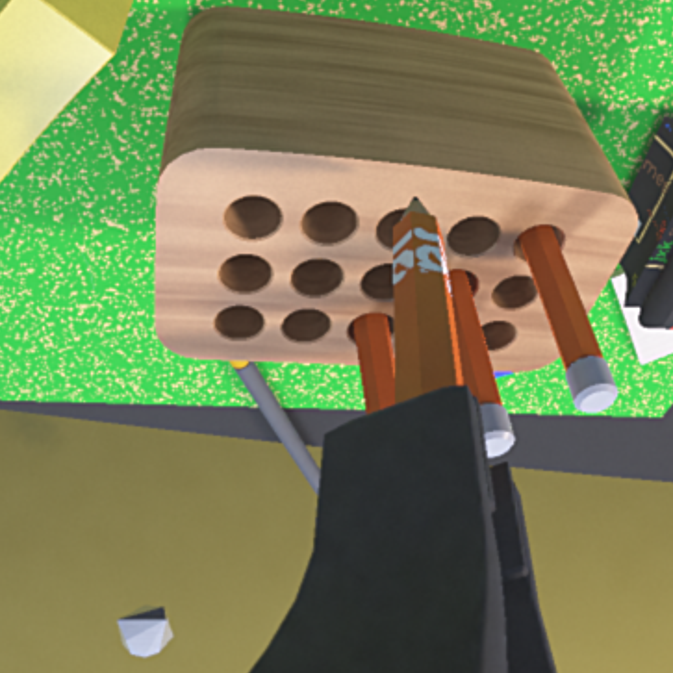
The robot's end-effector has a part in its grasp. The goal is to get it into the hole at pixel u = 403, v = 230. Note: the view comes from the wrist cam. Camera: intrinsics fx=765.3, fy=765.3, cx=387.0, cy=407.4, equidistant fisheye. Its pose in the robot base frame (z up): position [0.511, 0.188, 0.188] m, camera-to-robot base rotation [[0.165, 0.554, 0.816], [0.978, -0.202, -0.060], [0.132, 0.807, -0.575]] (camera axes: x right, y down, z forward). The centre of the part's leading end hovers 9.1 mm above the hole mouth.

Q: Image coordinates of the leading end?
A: (415, 198)
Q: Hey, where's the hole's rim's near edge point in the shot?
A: (398, 210)
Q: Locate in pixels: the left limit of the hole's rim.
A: (376, 236)
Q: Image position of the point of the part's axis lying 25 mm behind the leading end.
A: (419, 258)
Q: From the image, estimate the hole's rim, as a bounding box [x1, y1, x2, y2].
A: [376, 209, 430, 250]
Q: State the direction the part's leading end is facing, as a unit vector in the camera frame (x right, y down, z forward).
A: [0.00, -0.62, 0.78]
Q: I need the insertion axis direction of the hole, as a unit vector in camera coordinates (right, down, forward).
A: [-0.13, -0.81, 0.58]
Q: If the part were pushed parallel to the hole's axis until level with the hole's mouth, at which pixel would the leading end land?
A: (407, 170)
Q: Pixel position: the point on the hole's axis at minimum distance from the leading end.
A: (410, 259)
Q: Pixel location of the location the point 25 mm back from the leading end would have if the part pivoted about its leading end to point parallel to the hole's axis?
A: (438, 291)
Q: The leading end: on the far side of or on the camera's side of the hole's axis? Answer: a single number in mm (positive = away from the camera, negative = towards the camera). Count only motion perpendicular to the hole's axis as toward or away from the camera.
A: -15.6
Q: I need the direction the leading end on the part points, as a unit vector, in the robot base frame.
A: [0.29, 0.08, -0.95]
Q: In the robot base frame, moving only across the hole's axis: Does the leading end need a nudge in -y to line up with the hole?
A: yes
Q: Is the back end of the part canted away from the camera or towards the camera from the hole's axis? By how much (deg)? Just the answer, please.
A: 17 degrees towards
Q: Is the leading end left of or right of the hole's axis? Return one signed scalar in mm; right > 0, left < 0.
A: 3.7
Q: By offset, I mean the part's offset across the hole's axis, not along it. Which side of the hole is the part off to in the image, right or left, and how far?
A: Right, 3.7 mm
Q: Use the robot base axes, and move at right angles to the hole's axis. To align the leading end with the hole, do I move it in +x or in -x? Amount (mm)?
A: 15.7 mm +x
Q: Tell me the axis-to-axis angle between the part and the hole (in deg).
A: 18
